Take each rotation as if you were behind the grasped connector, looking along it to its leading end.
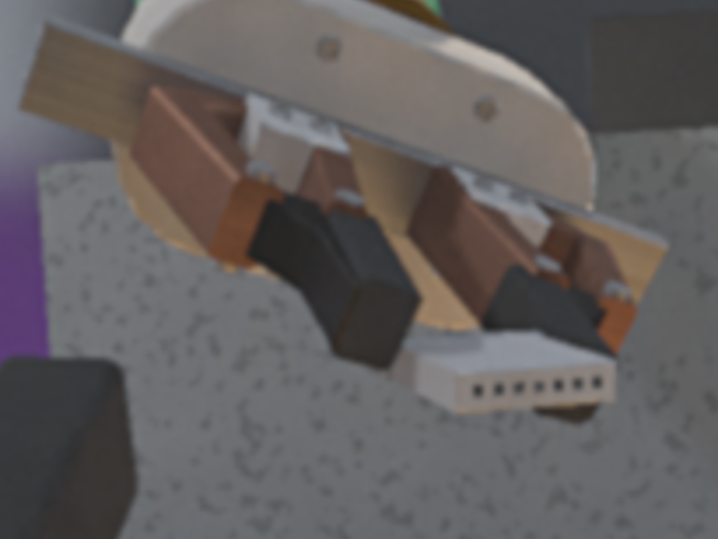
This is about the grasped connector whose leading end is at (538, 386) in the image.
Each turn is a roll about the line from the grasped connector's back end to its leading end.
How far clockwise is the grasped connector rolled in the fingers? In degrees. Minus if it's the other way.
+18
